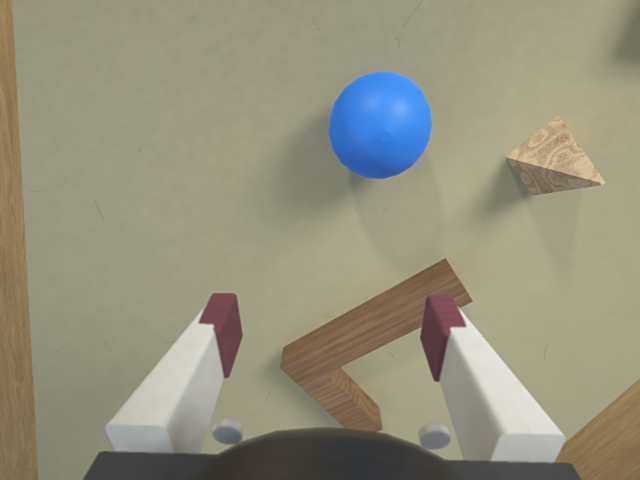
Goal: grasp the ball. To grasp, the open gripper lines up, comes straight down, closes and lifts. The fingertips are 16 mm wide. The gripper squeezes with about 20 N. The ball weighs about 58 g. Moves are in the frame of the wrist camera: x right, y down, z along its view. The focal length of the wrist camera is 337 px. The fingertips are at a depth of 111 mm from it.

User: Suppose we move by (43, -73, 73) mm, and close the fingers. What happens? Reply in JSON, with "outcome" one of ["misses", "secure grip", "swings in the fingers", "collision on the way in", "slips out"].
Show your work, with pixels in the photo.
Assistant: Open fingertips: (350, 153) and (461, 152)
Their height above the table: 42 mm
Way in: a finger hits the ball at (350, 141).
Answer: {"outcome": "collision on the way in"}

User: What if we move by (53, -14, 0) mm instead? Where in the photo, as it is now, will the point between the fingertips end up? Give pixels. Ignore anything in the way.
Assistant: (493, 273)

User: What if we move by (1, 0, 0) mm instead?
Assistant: (332, 316)

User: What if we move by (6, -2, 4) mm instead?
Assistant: (346, 307)
